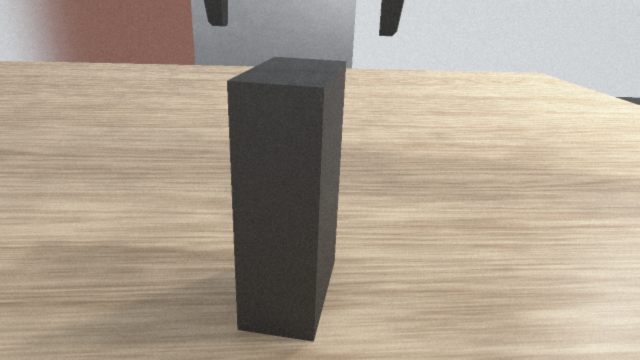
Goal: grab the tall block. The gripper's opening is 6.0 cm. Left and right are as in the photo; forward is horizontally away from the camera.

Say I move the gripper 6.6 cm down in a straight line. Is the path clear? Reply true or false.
true
